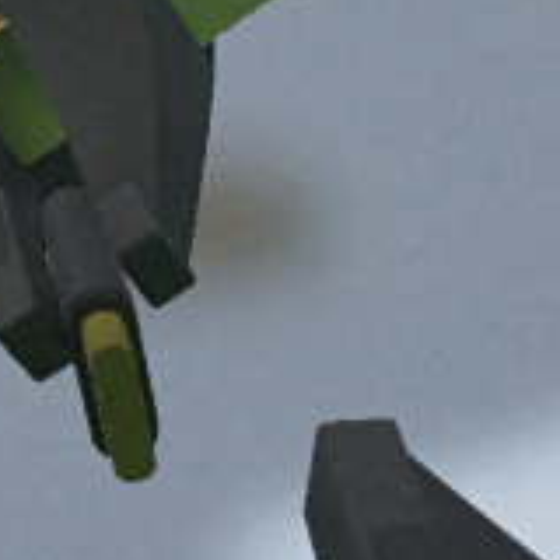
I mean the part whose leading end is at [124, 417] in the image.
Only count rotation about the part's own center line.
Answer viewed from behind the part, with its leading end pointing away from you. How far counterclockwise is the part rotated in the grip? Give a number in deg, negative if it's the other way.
22
